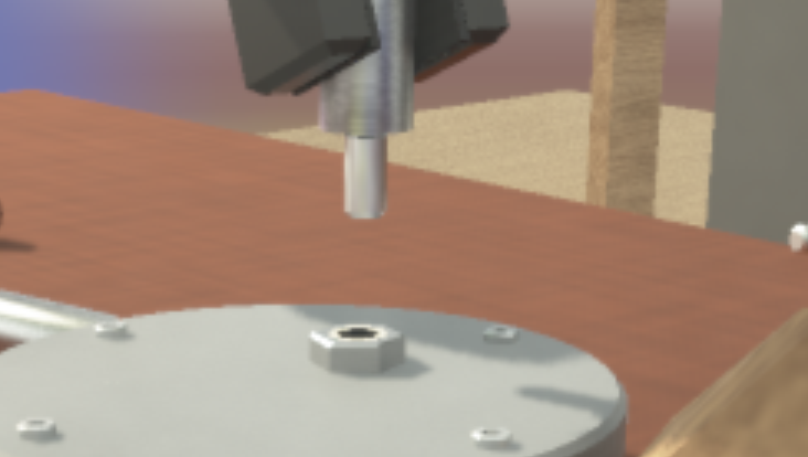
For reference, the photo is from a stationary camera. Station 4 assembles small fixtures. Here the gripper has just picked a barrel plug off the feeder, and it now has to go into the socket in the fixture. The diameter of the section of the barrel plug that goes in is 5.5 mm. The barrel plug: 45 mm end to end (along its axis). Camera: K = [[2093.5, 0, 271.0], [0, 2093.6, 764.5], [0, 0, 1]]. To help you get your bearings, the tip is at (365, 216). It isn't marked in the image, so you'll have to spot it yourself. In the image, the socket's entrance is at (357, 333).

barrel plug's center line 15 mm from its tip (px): (366, 95)
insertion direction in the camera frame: [0.02, 0.90, 0.44]
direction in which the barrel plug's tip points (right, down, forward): [0.01, 0.91, 0.41]
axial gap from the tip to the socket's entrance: 15 mm
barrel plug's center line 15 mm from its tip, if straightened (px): (365, 96)
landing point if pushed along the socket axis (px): (365, 328)

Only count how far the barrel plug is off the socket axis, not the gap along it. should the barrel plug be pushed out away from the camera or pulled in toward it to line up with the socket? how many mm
pulled in toward the camera, 3 mm

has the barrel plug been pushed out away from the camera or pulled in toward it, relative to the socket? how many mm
pushed out away from the camera, 3 mm
